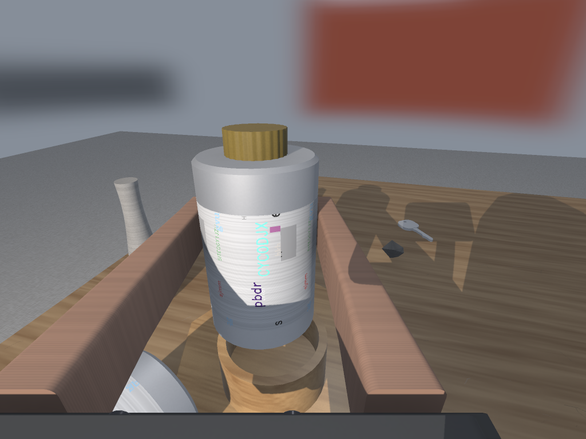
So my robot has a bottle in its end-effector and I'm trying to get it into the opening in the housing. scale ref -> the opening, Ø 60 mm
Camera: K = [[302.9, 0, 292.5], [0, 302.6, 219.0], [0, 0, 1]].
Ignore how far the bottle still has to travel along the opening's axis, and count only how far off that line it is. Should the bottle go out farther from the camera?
Yes

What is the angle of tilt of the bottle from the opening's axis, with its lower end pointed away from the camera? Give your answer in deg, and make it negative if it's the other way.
-2

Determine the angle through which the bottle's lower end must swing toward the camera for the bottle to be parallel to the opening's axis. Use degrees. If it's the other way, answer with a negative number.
-2
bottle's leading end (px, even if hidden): (264, 312)
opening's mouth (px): (272, 334)
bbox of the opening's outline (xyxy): [226, 303, 318, 376]
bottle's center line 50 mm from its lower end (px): (260, 238)
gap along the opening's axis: 25.0 mm
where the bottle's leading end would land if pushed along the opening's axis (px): (265, 342)
